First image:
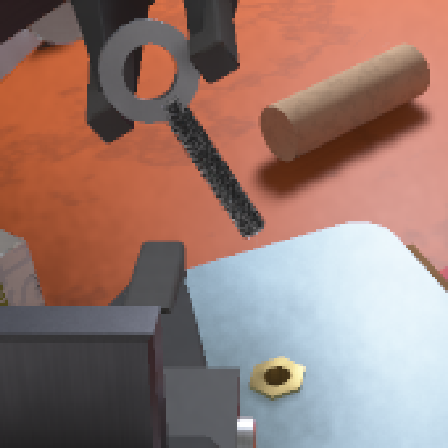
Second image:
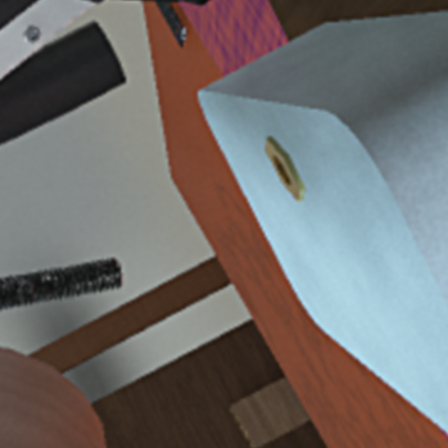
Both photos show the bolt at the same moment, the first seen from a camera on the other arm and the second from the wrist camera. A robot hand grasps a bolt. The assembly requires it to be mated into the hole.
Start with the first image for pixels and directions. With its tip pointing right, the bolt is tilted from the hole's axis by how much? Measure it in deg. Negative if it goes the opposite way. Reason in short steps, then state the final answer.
Tip at (254,230)
30 mm back along its center line: (176,113)
If it were straight, that would be at (238,101)
The difference has a component of 63.9 px left
At about 5.05 px/mm, that's 63.9 / 5.05 = 12.7 mm
Its rear end leans asin(12.7 / 30) = 25° that way, so its tip points right
=> +25
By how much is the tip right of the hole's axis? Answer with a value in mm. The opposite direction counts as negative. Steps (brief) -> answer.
Tip at (254,230), hole at (276,376)
Gap along the axis ≈ 36.2 mm
Pushed straight in, it lands at (270,358)
Its miss has a component of 4.6 px left
Scale that way ≈ 4.26 px/mm
Offset = 4.6 / 4.26 = 1.1 mm
=> -1.1
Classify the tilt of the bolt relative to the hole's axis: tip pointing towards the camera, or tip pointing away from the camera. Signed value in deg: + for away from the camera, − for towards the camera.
-10
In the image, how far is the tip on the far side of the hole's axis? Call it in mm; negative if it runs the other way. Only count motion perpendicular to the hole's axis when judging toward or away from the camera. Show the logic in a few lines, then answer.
The first image: tip at (254,230), hole at (276,376)
The second image: tip at (117,272), hole at (282,170)
Let g be the gap along the axis, d the offset away from the first image's camera, and s the offset to the right in the first image
s ≈ -1.1 mm
In the first image it looks 31.5 mm out along the axis: 0.75 g + 0.66 d = 31.5
In the second image it looks 34.4 mm out along the axis: 0.98 g - 0.17 d + 0.09 s = 34.4
Solving: g = 36.3 mm, d = 6.5 mm
=> +6.5
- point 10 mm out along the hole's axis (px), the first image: (272,343)
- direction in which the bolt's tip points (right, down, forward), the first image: [0.52, 0.75, 0.42]
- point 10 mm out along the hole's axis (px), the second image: (234,195)
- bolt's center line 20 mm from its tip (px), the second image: (12,291)
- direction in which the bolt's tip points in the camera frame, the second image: [0.95, -0.14, 0.29]
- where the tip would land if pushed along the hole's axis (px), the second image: (294,178)
